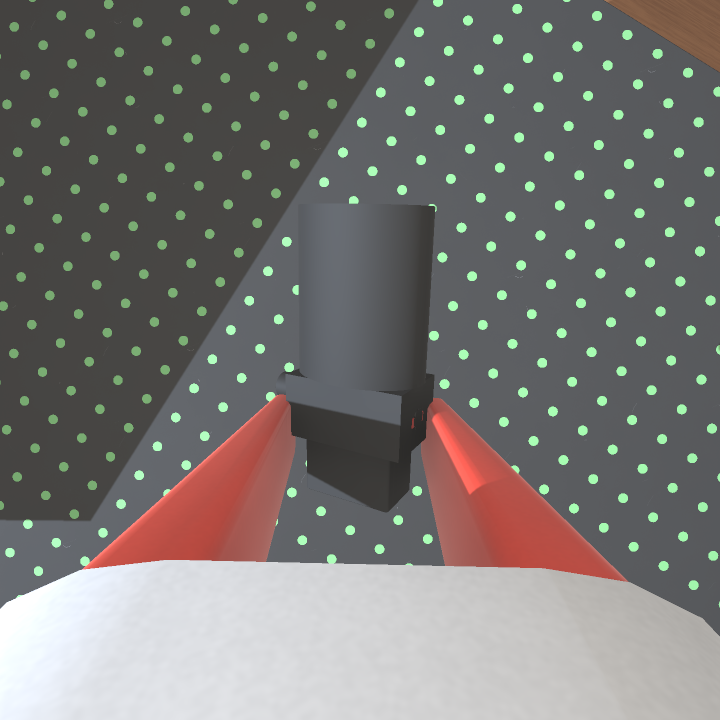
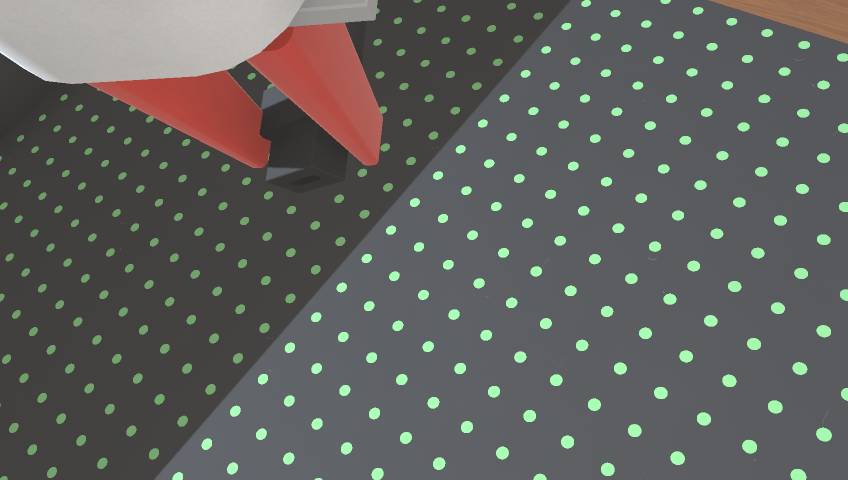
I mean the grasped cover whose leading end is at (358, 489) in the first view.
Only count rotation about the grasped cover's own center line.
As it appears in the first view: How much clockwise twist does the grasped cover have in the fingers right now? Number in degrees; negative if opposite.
+29
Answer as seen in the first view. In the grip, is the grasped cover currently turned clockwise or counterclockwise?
clockwise
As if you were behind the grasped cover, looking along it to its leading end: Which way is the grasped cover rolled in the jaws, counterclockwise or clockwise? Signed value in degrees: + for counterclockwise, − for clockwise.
-29
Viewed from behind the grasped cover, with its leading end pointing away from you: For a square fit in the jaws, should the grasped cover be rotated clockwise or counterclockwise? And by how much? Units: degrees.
counterclockwise, 29 deg
